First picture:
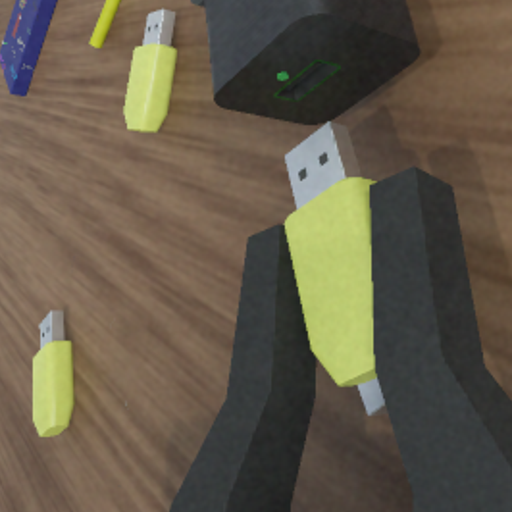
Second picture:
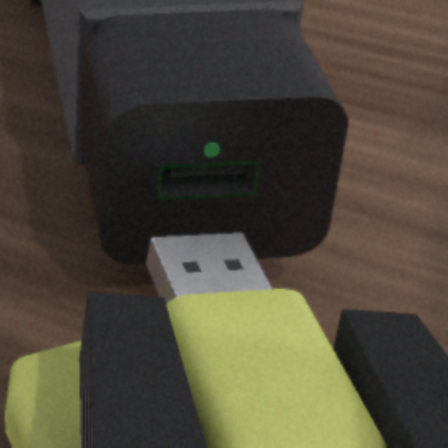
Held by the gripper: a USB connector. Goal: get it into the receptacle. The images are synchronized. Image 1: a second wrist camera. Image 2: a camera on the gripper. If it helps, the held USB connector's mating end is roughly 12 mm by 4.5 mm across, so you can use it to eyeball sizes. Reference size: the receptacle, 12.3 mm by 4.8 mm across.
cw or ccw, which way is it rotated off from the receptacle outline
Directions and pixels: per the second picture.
cw
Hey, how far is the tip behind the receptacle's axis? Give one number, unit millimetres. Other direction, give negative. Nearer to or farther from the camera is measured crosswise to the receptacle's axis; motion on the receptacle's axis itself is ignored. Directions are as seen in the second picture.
1.5
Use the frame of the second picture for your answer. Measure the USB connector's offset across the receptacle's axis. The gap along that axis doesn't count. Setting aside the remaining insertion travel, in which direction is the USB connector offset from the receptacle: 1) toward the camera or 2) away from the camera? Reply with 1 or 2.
2
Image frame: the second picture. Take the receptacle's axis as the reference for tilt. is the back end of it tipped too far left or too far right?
right
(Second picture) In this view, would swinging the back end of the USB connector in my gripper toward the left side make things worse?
No
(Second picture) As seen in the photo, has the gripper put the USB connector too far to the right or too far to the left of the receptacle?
It has put it too far to the left.
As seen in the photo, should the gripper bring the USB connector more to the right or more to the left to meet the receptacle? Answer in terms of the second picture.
It should bring it more to the right.
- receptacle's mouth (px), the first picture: x=306, y=81
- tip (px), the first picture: x=315, y=140
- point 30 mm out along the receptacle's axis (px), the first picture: x=336, y=248
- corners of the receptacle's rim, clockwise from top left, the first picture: x=275, y=95, x=317, y=60, x=339, y=67, x=297, y=100
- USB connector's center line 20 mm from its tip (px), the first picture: x=343, y=247
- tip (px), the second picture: x=194, y=247
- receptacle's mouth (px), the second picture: x=207, y=180
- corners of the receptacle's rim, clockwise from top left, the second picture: x=162, y=168, x=256, y=163, x=252, y=192, x=159, y=197
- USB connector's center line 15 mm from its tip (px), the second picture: x=236, y=338
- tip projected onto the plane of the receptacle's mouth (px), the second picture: x=178, y=198
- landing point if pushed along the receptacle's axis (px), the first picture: x=306, y=94
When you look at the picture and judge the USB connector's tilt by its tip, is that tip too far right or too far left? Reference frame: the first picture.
The tip is too far left.
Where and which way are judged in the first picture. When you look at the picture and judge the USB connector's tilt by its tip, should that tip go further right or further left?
The tip should go further right.
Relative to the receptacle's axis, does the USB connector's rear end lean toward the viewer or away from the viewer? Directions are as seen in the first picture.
toward
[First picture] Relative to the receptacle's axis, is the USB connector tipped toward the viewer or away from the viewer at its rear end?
toward
